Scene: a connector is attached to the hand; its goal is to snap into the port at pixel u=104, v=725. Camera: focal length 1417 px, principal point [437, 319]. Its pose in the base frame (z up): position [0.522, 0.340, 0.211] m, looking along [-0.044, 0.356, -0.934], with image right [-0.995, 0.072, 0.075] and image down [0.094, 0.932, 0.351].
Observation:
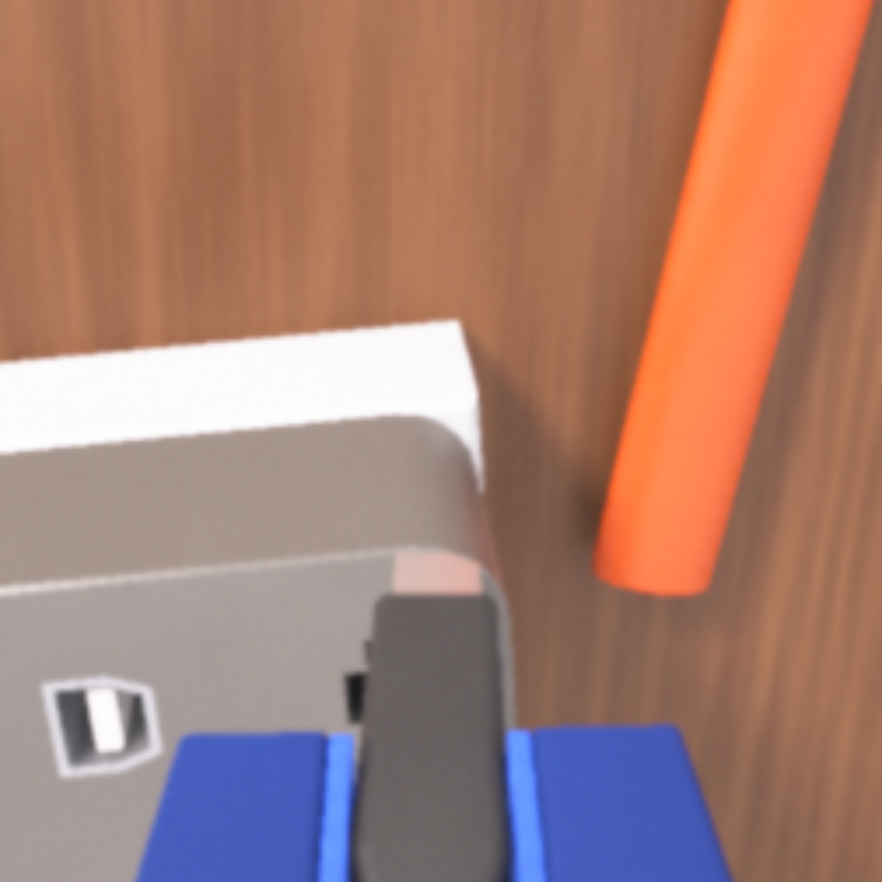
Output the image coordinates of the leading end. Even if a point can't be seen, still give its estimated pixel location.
[438, 591]
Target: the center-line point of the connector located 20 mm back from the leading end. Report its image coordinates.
[435, 730]
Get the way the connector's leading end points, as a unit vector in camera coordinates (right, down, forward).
[0.01, -0.34, 0.94]
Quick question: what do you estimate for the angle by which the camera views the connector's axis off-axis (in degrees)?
31
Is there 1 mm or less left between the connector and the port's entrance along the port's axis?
Yes
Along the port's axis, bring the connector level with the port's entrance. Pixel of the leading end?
[437, 588]
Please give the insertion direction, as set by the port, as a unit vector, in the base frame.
[0.00, 0.00, -1.00]
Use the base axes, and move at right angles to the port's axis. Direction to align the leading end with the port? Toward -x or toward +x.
+x
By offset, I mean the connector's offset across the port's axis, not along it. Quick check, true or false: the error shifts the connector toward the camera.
True
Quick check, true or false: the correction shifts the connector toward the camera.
False
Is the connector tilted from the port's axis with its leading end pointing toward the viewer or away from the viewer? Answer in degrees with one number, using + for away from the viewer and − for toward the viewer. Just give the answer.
0
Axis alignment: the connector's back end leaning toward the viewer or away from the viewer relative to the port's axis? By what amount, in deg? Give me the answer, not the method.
0°
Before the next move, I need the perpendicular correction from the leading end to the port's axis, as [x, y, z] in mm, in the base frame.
[31.0, 10.6, 0.0]
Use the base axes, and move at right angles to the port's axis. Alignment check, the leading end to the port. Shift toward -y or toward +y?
+y
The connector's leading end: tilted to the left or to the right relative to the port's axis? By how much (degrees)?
5° right
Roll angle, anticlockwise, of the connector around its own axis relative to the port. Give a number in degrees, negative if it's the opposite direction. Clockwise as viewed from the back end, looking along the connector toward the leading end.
-4
